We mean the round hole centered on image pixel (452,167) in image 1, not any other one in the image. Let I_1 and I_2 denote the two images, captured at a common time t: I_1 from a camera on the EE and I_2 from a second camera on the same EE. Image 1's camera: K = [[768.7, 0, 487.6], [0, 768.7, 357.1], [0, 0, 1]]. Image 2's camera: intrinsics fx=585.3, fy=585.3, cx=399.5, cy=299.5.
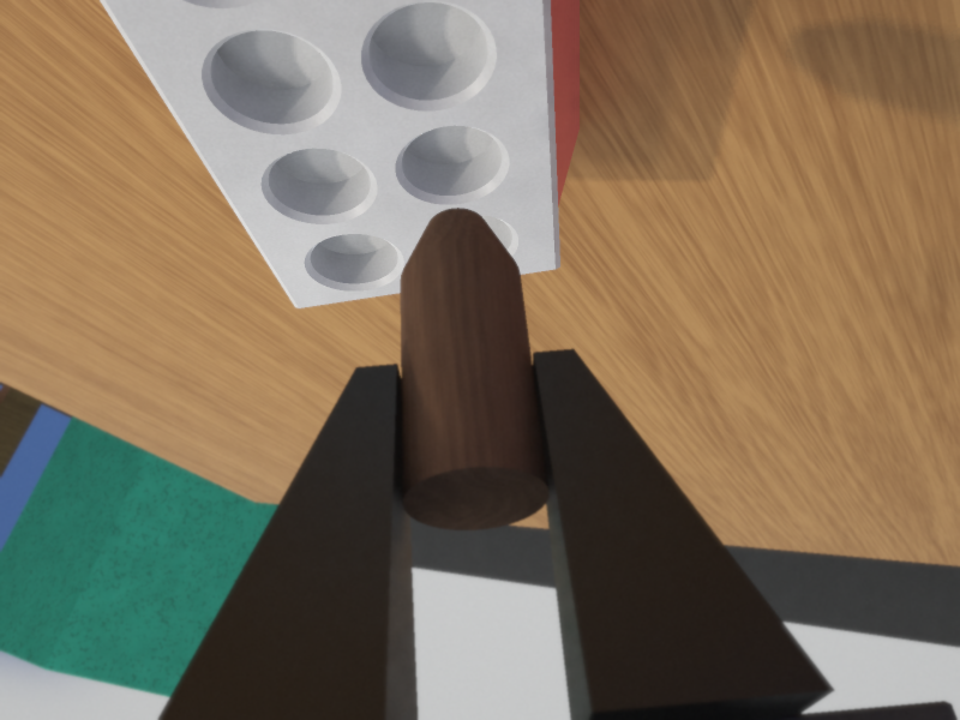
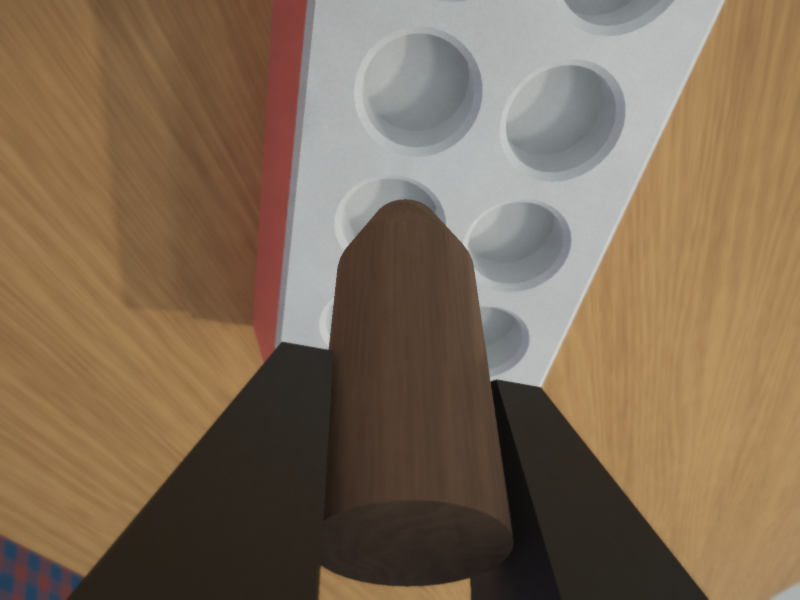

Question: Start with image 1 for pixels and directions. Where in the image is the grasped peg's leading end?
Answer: (457, 230)

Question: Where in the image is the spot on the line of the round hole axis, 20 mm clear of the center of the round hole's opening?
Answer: (460, 232)

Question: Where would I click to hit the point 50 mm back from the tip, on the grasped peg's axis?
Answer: (471, 437)

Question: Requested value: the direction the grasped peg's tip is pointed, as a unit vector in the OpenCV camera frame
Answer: [-0.07, -0.81, 0.58]

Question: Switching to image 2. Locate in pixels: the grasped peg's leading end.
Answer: (404, 226)

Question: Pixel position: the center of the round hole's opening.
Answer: (418, 95)

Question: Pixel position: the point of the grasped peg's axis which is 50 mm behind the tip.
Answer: (408, 457)

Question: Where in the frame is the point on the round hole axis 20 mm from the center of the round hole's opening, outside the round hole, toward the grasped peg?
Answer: (422, 128)

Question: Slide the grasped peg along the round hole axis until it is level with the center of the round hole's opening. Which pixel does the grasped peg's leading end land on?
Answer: (402, 161)

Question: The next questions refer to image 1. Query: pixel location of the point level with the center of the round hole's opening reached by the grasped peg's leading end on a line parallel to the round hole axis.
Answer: (444, 121)

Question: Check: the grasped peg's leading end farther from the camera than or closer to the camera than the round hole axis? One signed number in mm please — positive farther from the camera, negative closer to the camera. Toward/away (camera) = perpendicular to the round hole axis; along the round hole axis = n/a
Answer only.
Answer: -16

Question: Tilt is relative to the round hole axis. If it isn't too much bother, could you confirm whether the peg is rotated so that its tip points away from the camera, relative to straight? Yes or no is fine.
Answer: Yes

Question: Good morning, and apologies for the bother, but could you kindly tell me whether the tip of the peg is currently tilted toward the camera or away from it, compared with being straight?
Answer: Away

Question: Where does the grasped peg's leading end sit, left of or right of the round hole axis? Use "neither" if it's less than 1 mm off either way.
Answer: neither

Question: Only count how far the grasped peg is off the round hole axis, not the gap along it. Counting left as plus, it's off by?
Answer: 1 mm
